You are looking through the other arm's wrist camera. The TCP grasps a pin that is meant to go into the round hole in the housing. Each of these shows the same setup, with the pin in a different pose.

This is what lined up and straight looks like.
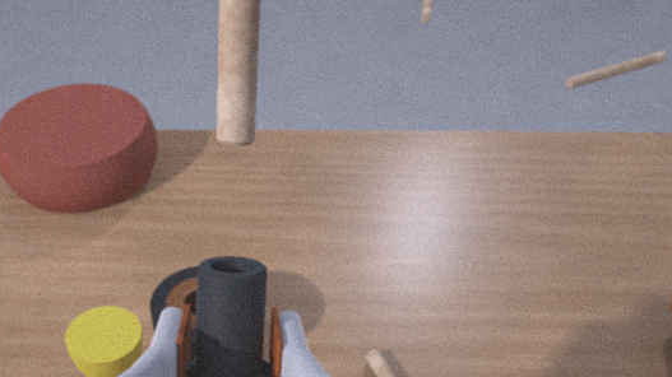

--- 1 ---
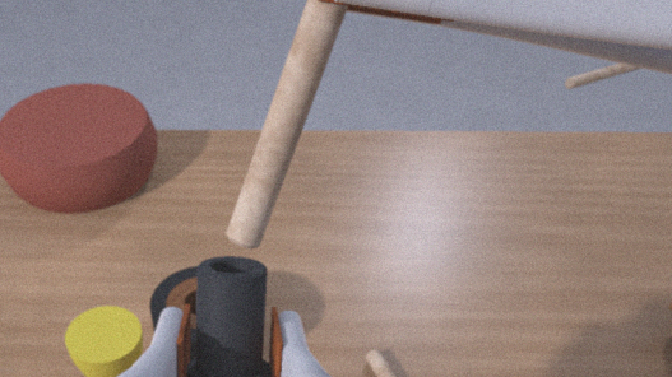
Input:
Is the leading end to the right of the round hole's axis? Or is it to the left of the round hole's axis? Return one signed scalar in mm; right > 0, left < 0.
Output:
1
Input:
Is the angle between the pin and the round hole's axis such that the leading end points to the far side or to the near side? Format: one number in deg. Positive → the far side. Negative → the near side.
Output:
-4

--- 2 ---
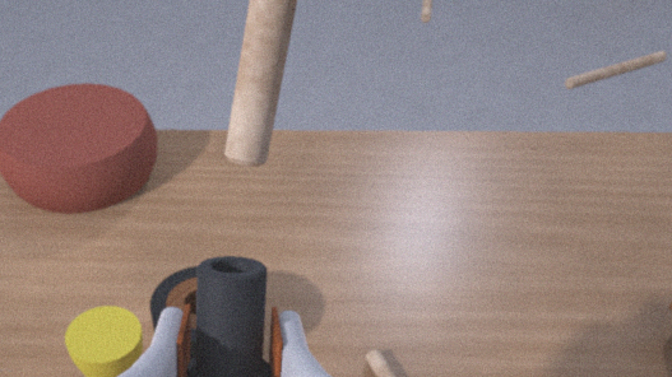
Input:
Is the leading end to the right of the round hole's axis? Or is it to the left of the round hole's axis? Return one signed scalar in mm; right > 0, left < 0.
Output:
1
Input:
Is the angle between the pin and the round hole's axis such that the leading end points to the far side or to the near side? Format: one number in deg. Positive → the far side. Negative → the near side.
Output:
0

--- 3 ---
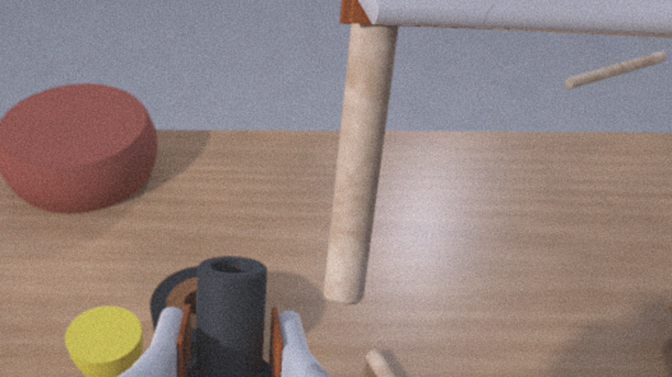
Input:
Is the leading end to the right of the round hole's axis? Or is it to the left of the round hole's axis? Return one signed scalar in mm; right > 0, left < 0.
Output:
16
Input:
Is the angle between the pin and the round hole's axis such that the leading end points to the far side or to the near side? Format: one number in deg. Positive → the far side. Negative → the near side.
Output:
-2
